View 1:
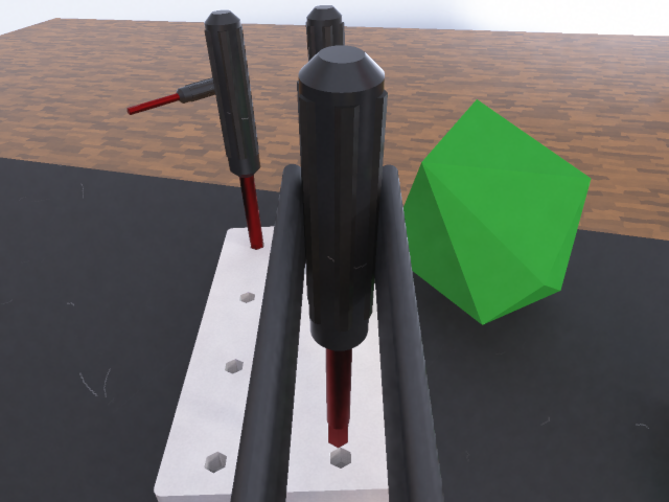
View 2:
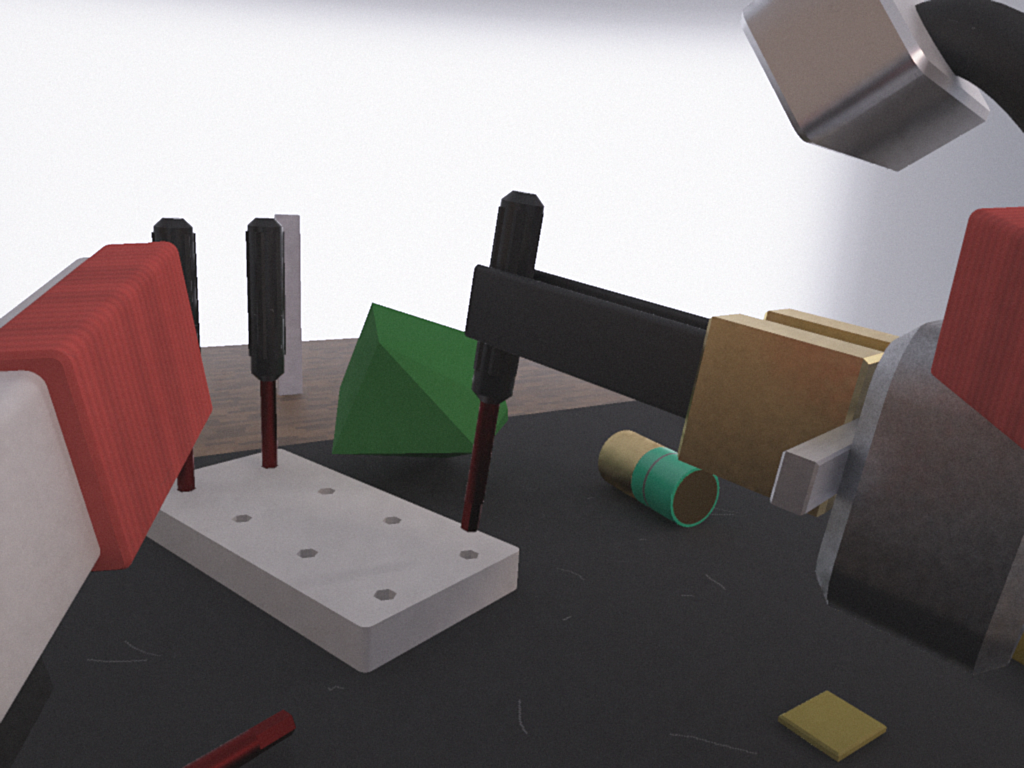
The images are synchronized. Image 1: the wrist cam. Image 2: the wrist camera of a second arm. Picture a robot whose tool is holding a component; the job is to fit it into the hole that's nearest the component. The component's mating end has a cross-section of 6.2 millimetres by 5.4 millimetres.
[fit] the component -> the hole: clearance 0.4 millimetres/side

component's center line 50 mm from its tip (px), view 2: [493, 381]
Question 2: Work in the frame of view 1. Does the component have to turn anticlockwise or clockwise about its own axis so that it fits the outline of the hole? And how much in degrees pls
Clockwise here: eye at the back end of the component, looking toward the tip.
anticlockwise, 1.5°
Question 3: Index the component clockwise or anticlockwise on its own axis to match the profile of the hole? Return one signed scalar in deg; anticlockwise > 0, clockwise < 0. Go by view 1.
1.5
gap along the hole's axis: 9.2 mm
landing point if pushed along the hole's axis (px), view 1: [339, 458]
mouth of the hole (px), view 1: [340, 457]
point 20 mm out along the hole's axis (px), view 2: [471, 497]
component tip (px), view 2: [469, 528]
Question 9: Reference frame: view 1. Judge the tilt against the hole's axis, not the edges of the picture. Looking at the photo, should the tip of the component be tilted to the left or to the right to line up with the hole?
To the right.
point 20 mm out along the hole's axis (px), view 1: [337, 413]
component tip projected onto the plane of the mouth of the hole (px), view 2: [468, 555]
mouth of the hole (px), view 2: [468, 554]
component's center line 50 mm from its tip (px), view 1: [339, 318]
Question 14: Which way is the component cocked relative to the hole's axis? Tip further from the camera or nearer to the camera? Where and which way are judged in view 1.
further
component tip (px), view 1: [338, 438]
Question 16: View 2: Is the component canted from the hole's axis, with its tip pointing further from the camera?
yes
